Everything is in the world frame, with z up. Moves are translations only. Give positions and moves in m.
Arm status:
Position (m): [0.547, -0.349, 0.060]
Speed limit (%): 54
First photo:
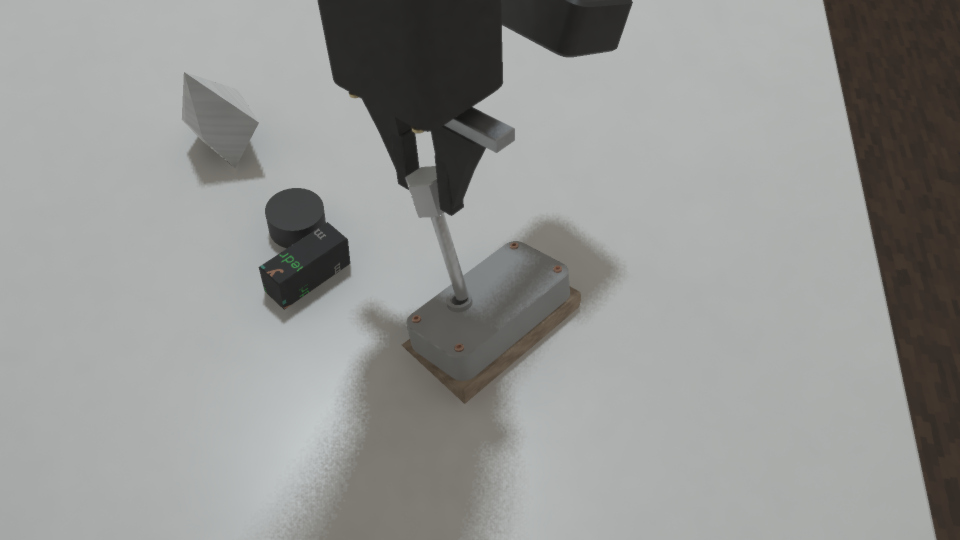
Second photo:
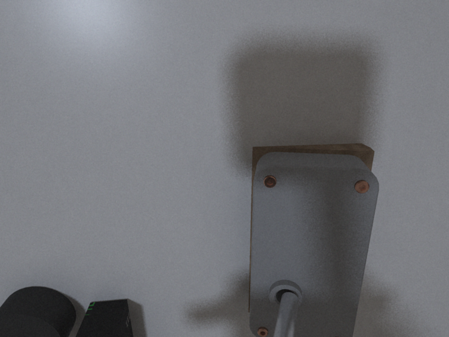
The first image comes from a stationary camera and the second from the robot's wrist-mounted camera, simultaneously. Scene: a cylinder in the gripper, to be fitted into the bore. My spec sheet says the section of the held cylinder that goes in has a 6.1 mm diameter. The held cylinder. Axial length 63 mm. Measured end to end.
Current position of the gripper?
[0.547, -0.349, 0.060]
